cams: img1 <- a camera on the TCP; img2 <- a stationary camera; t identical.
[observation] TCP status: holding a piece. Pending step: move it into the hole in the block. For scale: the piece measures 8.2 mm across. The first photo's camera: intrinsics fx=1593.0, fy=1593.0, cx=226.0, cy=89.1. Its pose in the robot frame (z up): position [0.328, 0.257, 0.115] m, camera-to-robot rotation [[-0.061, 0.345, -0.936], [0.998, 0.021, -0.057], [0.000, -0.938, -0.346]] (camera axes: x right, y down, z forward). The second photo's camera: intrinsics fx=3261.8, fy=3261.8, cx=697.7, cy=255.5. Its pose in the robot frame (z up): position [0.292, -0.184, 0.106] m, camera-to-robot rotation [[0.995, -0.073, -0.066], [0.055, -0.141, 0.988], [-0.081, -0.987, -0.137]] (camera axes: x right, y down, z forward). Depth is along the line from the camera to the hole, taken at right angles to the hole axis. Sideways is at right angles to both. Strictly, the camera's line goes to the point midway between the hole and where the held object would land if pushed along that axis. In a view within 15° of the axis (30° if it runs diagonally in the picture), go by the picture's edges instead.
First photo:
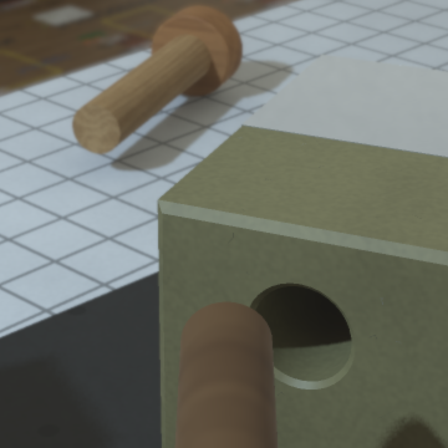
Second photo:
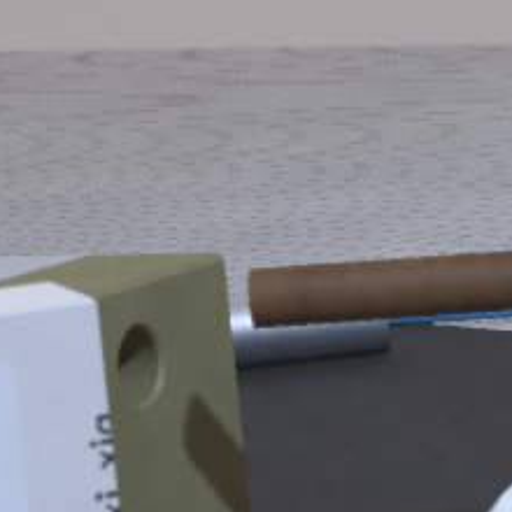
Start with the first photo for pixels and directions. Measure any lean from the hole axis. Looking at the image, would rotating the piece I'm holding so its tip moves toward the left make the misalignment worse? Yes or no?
Yes
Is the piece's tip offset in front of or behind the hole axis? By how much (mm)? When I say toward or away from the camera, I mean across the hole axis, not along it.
In front, 7.6 mm
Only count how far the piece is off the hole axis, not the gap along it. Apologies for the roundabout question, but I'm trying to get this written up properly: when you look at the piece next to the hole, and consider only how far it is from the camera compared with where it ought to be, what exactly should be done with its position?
Move it farther from the camera
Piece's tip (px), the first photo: [226, 342]
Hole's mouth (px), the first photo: [299, 336]
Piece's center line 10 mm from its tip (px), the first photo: [226, 403]
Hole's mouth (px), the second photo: [141, 365]
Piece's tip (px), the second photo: [252, 298]
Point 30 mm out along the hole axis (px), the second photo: [330, 364]
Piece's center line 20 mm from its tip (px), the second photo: [399, 288]
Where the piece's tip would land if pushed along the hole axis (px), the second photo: [134, 300]
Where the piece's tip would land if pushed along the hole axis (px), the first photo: [301, 256]
